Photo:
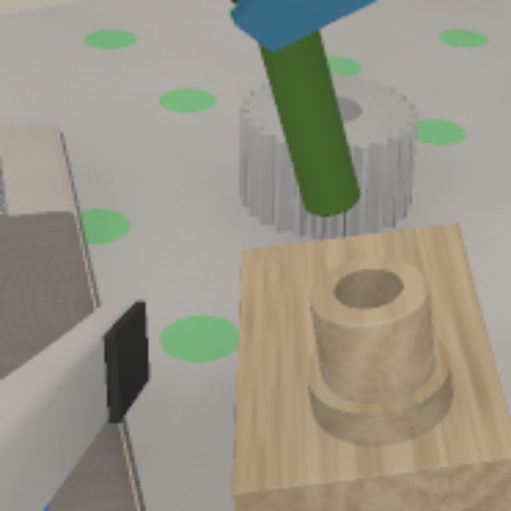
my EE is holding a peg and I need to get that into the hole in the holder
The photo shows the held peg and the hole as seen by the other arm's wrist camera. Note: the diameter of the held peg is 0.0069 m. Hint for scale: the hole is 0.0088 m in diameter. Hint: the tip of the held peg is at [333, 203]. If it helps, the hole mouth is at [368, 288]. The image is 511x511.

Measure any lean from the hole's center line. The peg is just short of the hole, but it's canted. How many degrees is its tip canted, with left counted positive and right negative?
-6°
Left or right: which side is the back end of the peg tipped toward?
Left
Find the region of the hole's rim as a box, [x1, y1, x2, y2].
[334, 268, 403, 308]
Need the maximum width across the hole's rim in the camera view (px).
69 px
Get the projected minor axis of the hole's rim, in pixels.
39 px
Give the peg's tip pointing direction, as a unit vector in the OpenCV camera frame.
[0.20, 0.82, 0.54]
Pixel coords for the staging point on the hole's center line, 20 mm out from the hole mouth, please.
[351, 147]
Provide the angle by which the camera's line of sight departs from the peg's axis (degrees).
62°
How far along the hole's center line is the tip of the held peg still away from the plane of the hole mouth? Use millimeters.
13 mm
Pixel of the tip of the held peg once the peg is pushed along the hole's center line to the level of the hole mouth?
[345, 293]
